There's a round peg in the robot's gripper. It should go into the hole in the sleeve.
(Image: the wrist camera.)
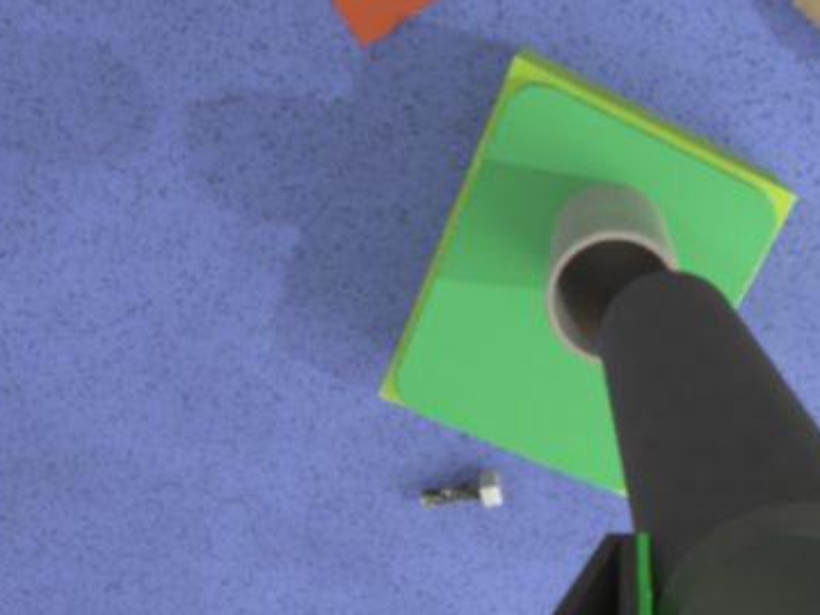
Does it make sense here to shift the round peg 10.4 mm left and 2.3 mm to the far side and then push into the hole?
No. Tilt the round peg's tail end 3 deg left and 3 deg to the far side, pivoting on its tip. Then make that move, and slide it straight in.
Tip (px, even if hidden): (668, 337)
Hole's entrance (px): (615, 301)
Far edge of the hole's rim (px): (624, 359)
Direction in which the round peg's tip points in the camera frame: [-0.08, -0.39, 0.92]
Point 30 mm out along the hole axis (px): (619, 342)
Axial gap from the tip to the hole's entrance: 38.3 mm
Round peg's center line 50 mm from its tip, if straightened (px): (690, 439)
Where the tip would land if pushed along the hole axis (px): (656, 285)
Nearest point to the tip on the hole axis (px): (620, 355)
